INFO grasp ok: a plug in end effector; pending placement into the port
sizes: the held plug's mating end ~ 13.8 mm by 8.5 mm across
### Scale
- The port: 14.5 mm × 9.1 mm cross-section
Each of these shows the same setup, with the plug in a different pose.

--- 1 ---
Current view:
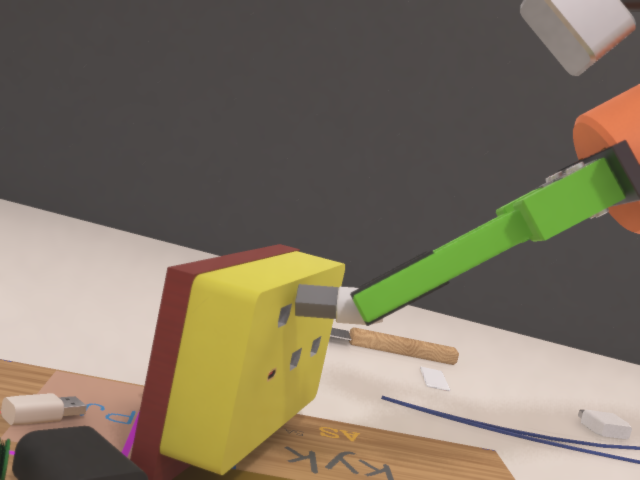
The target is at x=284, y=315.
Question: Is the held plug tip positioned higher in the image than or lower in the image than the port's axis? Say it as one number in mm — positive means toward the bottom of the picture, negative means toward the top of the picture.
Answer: -7
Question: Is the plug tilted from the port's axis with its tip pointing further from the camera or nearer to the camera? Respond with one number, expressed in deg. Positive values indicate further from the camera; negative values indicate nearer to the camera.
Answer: -11.5

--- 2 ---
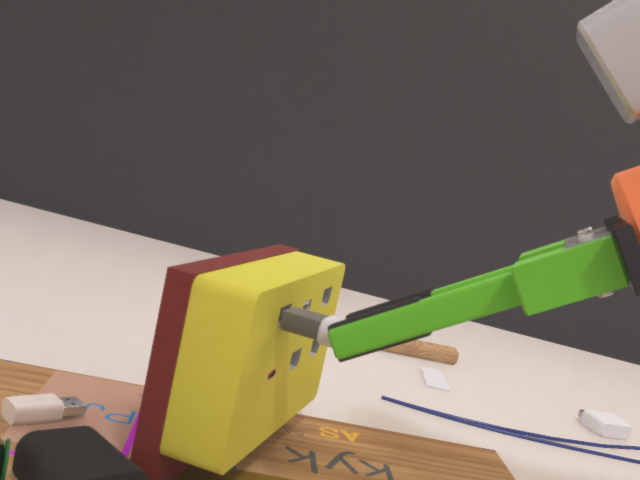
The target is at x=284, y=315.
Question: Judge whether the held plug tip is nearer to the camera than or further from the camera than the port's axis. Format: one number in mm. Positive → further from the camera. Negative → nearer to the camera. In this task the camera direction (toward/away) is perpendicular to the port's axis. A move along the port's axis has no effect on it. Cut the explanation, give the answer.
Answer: -3
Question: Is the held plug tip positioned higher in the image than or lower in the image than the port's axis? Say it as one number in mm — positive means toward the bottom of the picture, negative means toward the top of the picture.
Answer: 1
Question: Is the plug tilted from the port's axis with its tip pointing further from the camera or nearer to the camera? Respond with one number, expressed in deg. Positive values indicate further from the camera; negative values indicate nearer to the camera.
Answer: 3.2

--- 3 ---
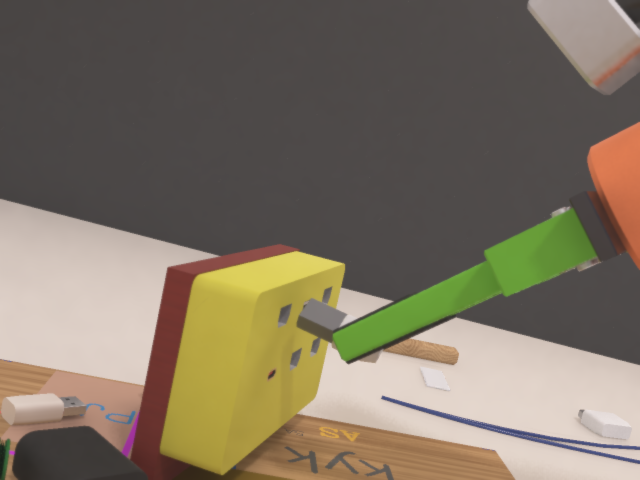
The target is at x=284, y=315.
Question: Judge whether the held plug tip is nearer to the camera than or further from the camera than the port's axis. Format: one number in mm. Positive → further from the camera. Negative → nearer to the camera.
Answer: 3
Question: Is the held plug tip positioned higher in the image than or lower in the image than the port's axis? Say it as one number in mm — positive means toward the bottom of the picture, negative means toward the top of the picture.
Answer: -3
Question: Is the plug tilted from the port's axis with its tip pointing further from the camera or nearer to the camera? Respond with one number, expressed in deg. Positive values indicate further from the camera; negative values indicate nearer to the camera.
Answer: -5.8

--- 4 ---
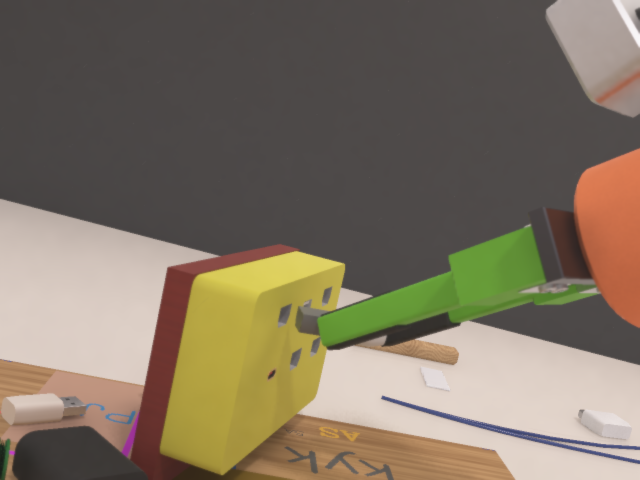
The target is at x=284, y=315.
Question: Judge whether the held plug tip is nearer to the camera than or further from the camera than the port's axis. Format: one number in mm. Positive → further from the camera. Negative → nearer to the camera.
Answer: -3
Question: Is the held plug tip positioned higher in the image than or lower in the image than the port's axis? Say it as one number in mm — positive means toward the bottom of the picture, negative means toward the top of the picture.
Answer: 0
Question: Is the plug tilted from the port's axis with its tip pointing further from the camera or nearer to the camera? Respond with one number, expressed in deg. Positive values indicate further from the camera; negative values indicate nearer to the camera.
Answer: -27.3

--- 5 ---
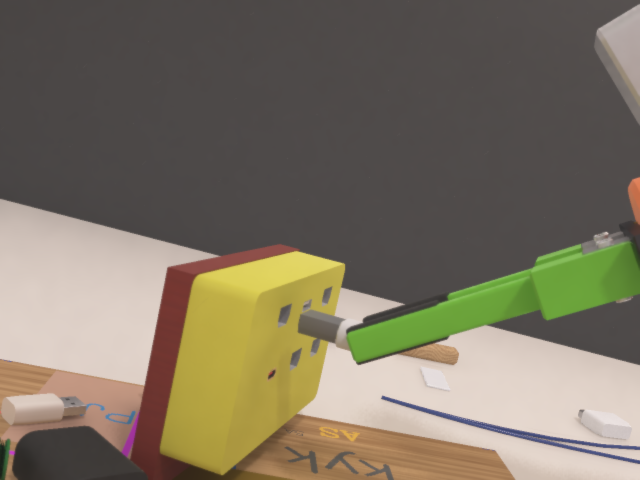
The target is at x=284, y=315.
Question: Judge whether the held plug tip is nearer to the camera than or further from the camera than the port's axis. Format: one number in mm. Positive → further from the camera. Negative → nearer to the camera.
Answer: 0
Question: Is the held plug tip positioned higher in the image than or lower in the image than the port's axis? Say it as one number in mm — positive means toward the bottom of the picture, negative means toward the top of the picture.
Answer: 0
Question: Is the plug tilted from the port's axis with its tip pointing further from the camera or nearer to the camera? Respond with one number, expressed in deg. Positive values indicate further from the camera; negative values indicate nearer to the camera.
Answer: 0.0

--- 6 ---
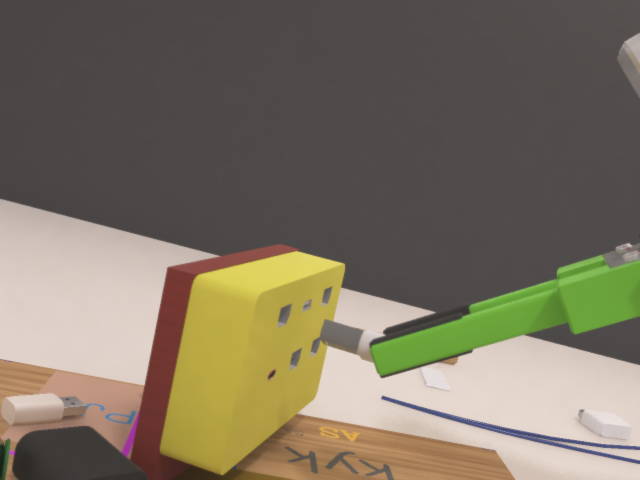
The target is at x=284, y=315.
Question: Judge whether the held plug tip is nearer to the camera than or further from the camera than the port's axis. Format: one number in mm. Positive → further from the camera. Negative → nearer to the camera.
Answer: 2
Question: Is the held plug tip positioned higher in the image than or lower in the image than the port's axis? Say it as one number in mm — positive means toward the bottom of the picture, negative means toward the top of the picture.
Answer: 2
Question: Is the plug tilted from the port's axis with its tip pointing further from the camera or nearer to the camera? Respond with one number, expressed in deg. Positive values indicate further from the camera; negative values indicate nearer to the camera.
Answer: 2.1

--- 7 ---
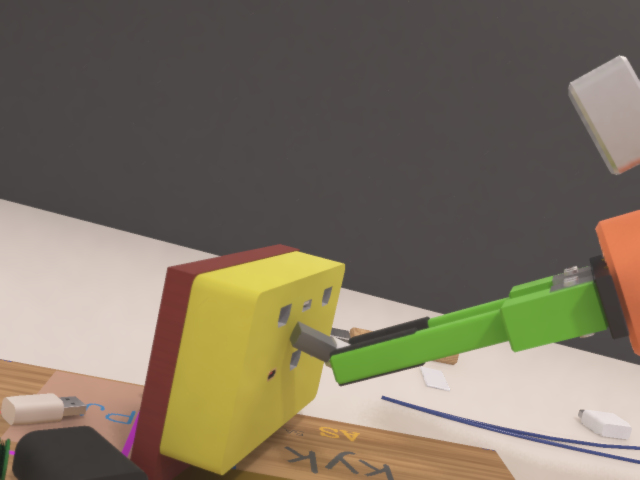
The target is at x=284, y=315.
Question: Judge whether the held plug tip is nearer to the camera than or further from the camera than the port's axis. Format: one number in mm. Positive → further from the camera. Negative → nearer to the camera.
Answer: 10
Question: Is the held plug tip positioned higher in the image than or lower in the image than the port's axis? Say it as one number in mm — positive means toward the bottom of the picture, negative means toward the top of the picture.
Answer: 6
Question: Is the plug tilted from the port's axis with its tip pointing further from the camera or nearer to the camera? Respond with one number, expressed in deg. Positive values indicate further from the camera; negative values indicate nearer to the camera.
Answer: -31.2

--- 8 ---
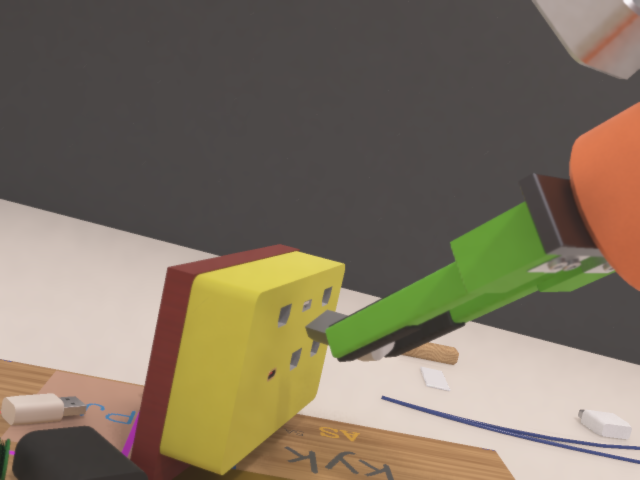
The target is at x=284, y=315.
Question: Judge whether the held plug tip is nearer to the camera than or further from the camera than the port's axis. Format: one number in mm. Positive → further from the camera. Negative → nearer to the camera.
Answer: 3
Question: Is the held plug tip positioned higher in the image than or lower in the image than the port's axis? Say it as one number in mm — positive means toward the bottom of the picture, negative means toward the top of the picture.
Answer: 0
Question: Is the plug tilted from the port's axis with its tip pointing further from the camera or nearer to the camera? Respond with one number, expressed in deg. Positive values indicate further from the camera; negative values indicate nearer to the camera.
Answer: 29.9
